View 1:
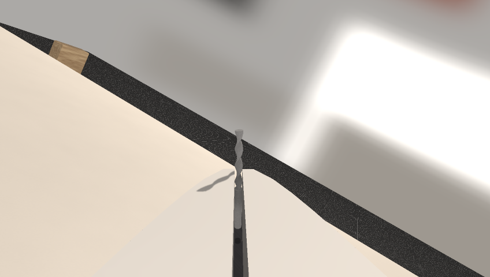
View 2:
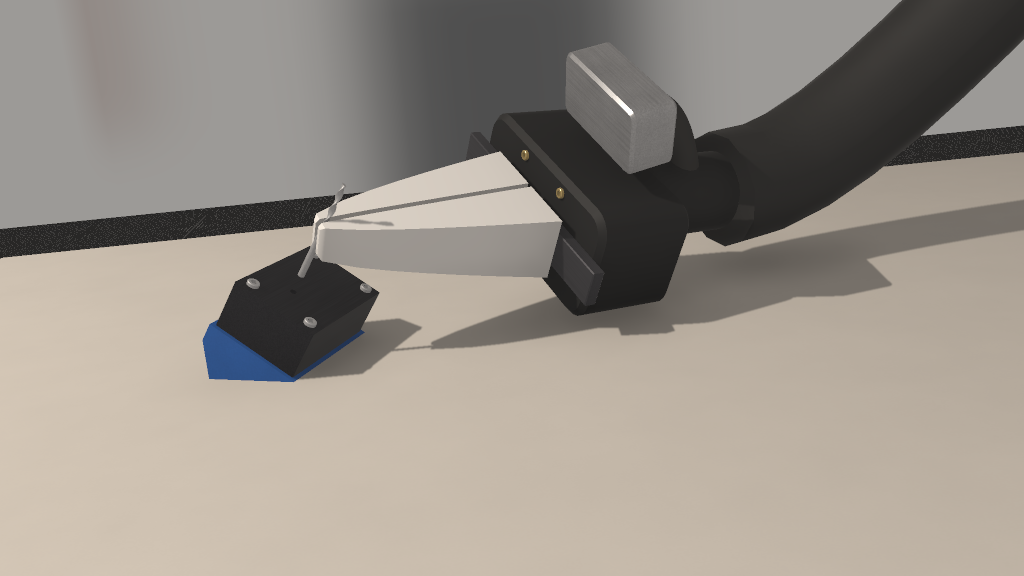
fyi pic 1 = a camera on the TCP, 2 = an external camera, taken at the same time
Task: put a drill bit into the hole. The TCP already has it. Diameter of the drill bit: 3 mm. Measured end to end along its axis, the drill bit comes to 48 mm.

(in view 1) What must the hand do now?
It's lined up and straight, so guide it straight in.

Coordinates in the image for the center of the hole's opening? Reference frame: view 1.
(237, 240)

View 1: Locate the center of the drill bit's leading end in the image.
(237, 226)

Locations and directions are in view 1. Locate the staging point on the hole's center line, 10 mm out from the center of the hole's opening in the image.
(237, 224)

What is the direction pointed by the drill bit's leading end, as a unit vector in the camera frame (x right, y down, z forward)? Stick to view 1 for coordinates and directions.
[-0.02, 0.84, 0.54]

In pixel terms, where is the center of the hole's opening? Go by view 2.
(293, 291)

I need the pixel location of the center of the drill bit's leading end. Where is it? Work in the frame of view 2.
(300, 276)

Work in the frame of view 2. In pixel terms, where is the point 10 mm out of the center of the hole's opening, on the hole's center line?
(302, 273)

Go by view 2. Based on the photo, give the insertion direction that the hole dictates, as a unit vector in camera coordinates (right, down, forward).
[-0.46, 0.79, 0.40]

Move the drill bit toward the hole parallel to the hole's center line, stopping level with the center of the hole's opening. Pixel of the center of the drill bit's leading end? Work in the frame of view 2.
(293, 291)

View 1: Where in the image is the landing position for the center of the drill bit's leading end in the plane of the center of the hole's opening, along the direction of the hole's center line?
(237, 240)
